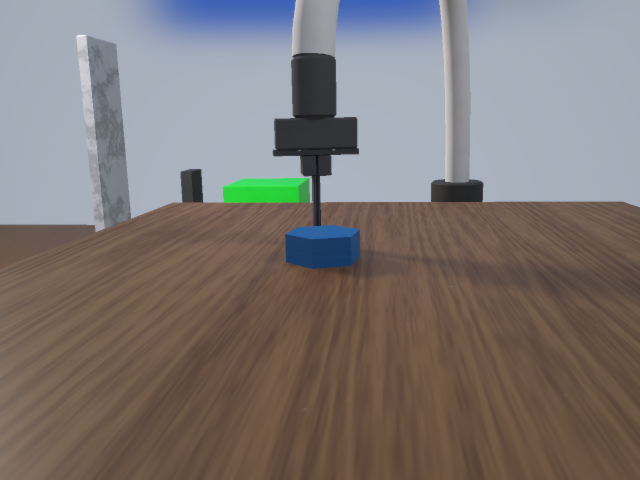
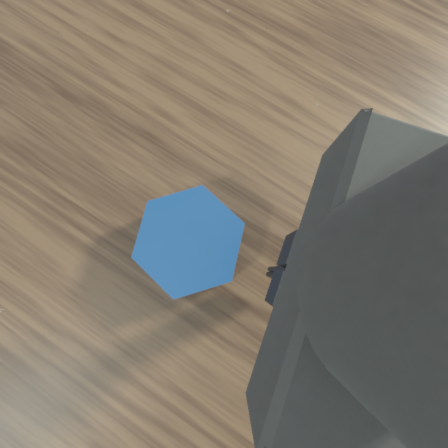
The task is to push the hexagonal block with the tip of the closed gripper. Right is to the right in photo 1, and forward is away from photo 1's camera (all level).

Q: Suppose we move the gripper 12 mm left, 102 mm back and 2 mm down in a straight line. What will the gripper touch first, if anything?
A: The hexagonal block
